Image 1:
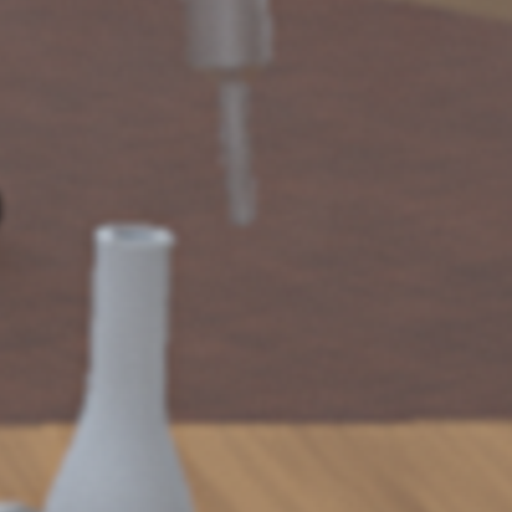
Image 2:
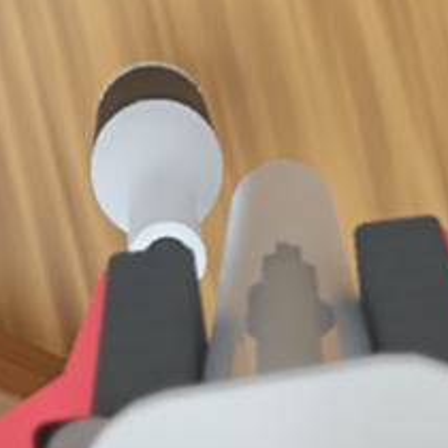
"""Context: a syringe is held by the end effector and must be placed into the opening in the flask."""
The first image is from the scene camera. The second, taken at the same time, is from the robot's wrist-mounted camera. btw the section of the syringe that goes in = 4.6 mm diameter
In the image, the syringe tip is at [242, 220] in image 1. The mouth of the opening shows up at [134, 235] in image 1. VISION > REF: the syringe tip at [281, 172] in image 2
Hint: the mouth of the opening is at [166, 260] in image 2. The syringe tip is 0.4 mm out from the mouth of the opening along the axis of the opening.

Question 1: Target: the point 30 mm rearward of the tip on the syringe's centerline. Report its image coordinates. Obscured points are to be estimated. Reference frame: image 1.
[226, 20]
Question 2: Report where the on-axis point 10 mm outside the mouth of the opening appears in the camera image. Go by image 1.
[137, 168]
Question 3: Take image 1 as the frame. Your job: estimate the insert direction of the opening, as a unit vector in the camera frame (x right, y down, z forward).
[-0.04, 0.99, 0.15]
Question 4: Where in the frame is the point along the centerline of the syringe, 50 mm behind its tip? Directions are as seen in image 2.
[286, 278]
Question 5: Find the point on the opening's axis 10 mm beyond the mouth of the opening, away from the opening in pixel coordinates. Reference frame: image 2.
[169, 288]
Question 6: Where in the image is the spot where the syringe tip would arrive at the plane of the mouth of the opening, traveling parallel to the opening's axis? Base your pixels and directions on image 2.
[281, 171]
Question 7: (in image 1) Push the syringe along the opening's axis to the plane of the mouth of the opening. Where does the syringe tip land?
[241, 223]
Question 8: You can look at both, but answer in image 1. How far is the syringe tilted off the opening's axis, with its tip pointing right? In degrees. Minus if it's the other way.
7
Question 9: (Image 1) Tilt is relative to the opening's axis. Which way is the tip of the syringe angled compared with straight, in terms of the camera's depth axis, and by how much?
Toward the camera, 4°
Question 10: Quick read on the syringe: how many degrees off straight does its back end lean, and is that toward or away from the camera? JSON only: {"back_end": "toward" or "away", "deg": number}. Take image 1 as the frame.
{"back_end": "away", "deg": 4}
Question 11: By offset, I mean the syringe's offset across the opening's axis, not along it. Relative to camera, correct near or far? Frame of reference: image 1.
Near
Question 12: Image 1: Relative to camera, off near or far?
Far
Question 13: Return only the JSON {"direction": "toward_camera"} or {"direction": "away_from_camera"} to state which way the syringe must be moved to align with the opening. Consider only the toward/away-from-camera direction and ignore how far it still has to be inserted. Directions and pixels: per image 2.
{"direction": "away_from_camera"}
